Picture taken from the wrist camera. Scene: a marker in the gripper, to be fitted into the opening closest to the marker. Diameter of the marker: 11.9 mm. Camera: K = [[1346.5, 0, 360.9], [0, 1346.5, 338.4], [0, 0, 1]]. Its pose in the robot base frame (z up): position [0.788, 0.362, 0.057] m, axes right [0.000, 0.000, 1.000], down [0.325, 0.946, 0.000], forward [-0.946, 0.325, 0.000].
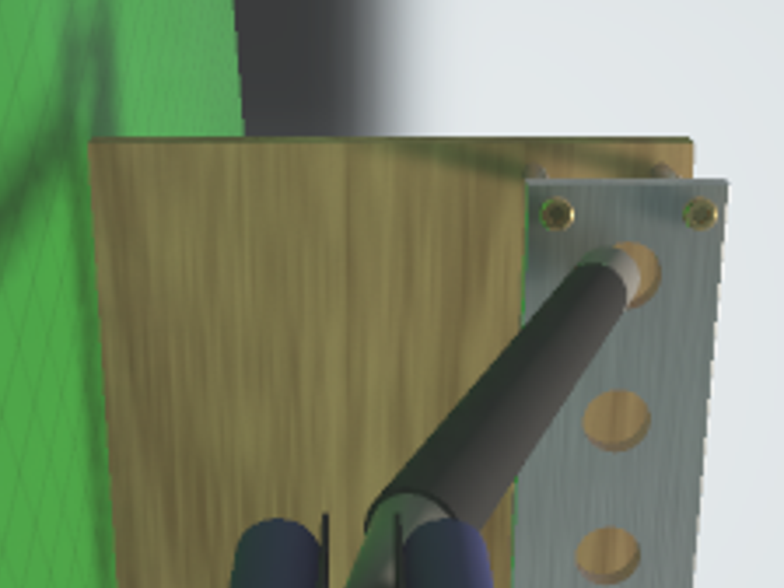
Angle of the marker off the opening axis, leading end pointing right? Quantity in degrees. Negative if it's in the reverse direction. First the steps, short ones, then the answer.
Leading end at (608, 275)
50 mm back along its center line: (546, 359)
If it were straight, that would be at (666, 368)
The difference has a component of 116.5 px left
At about 6.56 px/mm, that's 116.5 / 6.56 = 17.8 mm
Its back end leans asin(17.8 / 50) = 21° that way, so its leading end points right
=> +21
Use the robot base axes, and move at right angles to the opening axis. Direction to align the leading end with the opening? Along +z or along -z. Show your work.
Move right ≈ 3.9 mm, along [0.00, 0.00, 1.00]
Move toward the bottom of the picture ≈ 0.9 mm, along [0.00, 1.00, 0.00]
z: 3.9 × 1.0 + 0.9 × 0.0 = 3.9 mm
=> +z
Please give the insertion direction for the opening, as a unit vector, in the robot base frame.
[-1.00, 0.00, 0.00]
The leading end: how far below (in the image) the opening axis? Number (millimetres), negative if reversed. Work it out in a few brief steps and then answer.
Leading end at (608, 275), opening at (626, 276)
Gap along the axis ≈ 2.8 mm
Pushed straight in, it lands at (606, 271)
Its miss has a component of 4.6 px toward the top of the picture
Scale that way ≈ 5.11 px/mm
Offset = 4.6 / 5.11 = 0.9 mm
=> -0.9
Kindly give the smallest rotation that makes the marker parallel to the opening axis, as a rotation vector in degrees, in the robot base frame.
[0, -21, 0]
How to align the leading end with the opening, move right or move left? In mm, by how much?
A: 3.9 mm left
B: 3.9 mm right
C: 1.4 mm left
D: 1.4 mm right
B
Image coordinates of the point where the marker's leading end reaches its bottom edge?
(607, 301)
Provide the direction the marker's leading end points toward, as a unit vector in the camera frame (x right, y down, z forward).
[0.36, -0.30, 0.89]
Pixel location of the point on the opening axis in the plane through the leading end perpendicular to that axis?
(629, 280)
